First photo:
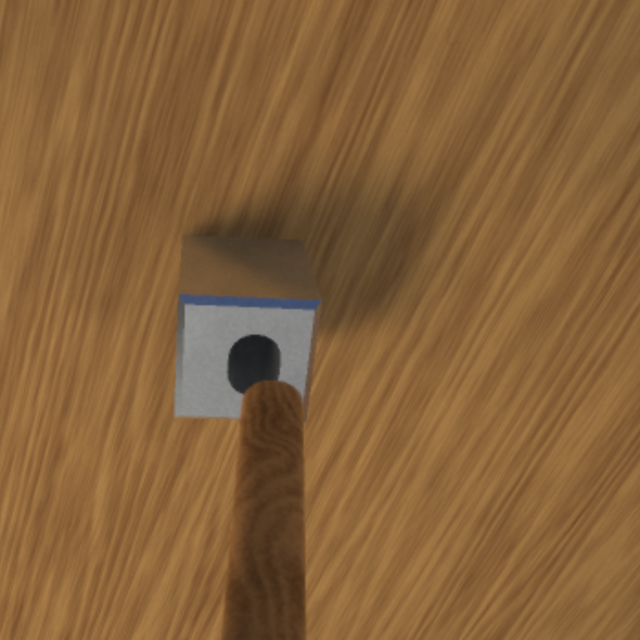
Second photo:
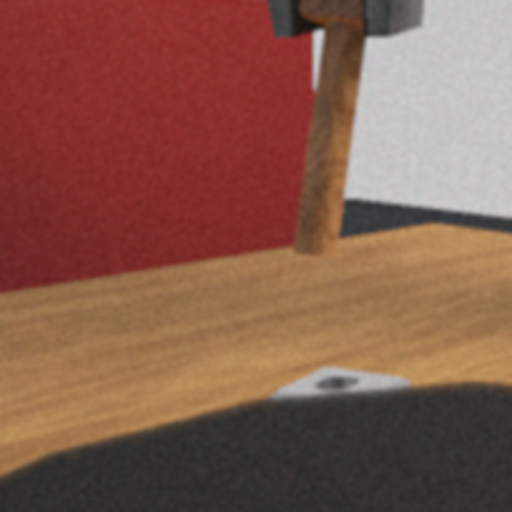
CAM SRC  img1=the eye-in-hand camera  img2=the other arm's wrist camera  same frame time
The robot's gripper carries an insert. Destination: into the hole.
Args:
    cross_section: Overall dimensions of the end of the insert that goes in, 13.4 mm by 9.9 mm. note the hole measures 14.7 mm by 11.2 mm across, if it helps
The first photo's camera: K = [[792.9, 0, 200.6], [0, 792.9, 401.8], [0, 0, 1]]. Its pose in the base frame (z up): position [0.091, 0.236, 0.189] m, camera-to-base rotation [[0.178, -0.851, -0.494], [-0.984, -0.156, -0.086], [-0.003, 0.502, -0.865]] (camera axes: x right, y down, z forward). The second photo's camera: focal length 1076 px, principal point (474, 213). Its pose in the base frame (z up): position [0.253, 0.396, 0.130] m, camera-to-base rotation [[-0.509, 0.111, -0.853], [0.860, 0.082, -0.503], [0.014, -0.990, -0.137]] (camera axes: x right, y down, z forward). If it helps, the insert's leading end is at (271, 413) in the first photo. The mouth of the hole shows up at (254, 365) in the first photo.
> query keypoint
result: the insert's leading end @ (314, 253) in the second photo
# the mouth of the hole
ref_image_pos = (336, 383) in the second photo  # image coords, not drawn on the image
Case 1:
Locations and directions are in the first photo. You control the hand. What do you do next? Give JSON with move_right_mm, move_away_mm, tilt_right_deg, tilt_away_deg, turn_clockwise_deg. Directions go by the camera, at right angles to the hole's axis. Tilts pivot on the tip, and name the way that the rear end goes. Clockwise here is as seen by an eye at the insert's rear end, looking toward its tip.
{"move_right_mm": -2.1, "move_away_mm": 11.7, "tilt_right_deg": 6, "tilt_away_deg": -7, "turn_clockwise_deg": 2}
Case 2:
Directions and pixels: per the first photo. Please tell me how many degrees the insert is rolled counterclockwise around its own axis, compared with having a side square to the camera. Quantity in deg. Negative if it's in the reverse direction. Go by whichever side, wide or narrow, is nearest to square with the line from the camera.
-1
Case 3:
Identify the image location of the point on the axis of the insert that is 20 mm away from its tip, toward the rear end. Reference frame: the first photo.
(268, 500)
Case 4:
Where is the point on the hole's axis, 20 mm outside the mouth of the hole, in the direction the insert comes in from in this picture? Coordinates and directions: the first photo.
(259, 414)
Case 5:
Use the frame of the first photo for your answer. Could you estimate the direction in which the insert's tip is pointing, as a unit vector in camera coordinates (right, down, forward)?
[0.09, -0.61, 0.78]
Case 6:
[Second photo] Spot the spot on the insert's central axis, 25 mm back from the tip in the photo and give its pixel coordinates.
(327, 161)
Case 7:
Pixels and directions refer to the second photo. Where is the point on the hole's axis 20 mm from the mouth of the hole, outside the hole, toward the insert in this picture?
(336, 314)
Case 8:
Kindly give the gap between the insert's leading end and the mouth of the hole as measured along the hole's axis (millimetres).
39.5
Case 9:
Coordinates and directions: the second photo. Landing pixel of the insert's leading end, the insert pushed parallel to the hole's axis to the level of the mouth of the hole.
(315, 394)
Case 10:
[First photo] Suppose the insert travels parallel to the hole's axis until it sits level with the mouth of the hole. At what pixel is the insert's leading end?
(257, 314)
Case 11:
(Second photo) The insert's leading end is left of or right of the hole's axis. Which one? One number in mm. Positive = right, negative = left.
-5.9
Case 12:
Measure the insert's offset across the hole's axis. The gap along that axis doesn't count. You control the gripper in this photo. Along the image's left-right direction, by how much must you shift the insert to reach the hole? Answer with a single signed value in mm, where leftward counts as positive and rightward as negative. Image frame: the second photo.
-5.9 mm
